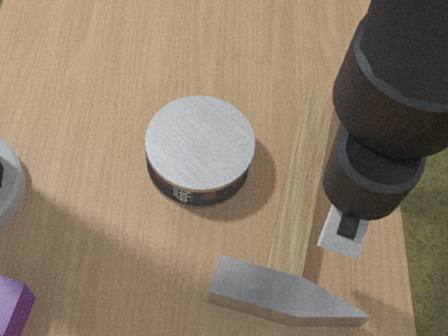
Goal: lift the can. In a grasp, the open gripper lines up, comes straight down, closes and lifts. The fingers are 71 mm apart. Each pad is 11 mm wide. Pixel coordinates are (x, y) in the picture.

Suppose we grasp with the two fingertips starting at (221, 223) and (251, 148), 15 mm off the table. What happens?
A finger hits the can on the way in.
